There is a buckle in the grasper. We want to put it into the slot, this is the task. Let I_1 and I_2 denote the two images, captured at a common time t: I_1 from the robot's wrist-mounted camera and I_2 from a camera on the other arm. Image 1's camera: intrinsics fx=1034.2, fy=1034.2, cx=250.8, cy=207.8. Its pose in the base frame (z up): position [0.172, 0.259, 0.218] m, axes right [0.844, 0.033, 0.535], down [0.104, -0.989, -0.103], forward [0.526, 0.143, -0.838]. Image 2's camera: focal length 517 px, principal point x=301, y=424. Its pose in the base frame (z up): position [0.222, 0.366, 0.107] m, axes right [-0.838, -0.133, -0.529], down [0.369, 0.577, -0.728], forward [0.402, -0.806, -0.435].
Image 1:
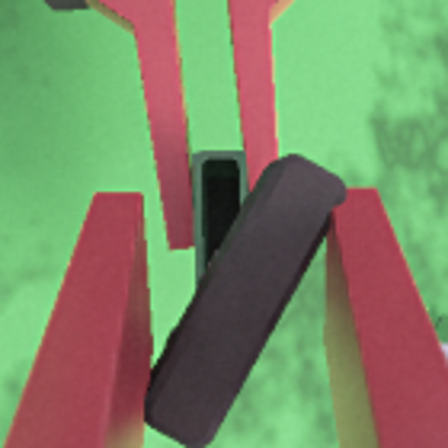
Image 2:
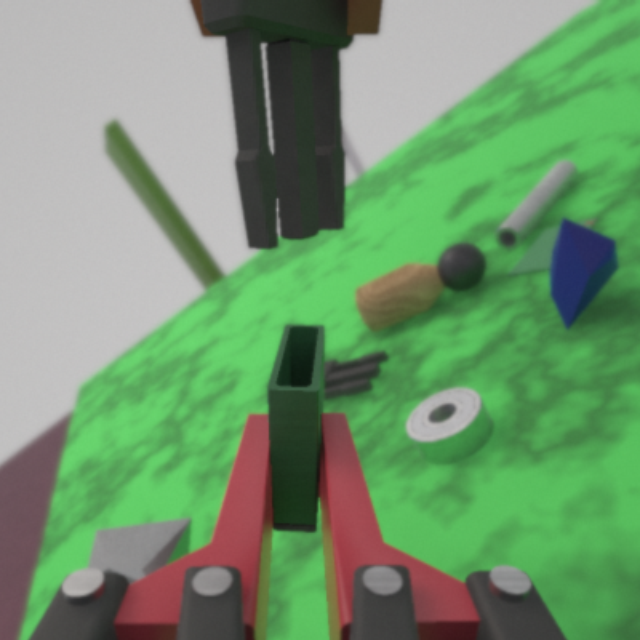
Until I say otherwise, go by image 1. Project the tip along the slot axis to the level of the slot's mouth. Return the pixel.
x=223, y=276

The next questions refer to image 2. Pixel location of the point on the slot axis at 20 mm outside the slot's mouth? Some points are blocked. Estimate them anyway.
x=298, y=247

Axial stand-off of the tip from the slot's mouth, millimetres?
20.6 mm

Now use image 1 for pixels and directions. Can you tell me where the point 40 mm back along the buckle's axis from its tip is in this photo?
x=242, y=297

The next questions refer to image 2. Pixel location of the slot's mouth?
x=299, y=353

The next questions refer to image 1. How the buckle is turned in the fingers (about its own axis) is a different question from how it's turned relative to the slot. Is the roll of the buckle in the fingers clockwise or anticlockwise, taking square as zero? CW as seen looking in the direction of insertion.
Clockwise

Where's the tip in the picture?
x=221, y=275

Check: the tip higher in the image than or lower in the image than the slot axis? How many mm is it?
Lower, 5.1 mm

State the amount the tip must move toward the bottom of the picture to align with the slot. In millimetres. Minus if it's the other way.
-5.1

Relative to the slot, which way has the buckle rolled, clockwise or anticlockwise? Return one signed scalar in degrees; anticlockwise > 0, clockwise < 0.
-30

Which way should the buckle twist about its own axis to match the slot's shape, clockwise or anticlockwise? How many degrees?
Anticlockwise, 30°

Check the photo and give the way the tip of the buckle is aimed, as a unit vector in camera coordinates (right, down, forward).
[-0.08, 0.01, 1.00]

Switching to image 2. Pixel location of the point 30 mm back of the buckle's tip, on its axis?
x=287, y=36

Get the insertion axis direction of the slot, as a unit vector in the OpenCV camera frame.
[0.00, 0.85, 0.53]

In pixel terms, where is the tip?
x=300, y=237

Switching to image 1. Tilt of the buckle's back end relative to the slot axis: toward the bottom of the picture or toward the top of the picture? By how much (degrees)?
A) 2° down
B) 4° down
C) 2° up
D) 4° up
B

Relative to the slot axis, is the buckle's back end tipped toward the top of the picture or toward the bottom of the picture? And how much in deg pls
Down, 4°

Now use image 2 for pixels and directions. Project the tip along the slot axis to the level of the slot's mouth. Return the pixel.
x=300, y=342

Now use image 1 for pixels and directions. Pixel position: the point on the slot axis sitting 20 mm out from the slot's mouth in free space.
x=219, y=239

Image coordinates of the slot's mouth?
x=221, y=245

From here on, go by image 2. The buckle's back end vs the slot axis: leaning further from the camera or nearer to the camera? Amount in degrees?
Further, 4°
